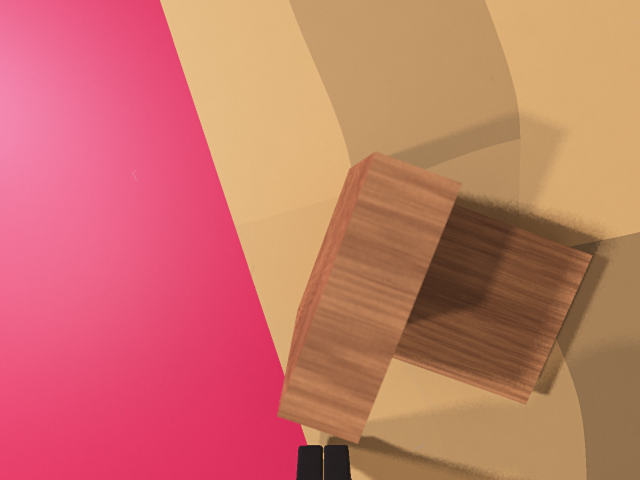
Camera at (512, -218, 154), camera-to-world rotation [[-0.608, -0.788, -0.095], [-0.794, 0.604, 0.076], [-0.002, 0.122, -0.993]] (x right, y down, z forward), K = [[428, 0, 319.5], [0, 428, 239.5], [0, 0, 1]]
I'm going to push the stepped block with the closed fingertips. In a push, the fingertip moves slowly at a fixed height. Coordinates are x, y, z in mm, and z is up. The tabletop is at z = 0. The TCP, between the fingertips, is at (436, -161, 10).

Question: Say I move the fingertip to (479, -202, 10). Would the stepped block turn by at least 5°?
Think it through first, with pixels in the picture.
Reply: The push goes from (323, 454) to (340, 292).
In the picture, it goes mostly up.
The center of mass is at (405, 280). Projected to the push's height, it's at (397, 271).
The push's line passes left of the center of mass.
Pushing up, left of the center of mass, turns it clockwise.
Answer: Yes
